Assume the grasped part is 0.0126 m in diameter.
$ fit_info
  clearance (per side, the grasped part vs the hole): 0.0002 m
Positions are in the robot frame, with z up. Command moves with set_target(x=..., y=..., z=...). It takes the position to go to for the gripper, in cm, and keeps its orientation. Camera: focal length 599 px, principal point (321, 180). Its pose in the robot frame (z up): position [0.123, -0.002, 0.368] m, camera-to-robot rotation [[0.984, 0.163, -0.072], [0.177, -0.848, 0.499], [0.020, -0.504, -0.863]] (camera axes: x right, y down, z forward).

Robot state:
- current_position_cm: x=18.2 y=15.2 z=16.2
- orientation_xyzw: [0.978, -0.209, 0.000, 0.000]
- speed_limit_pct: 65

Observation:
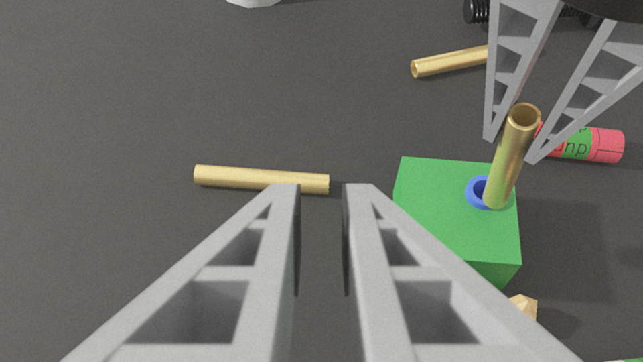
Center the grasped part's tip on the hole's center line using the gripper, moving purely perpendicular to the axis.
set_target(x=17.9, y=16.3, z=16.2)
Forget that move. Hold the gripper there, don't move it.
set_target(x=18.2, y=15.2, z=16.2)
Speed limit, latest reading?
65%
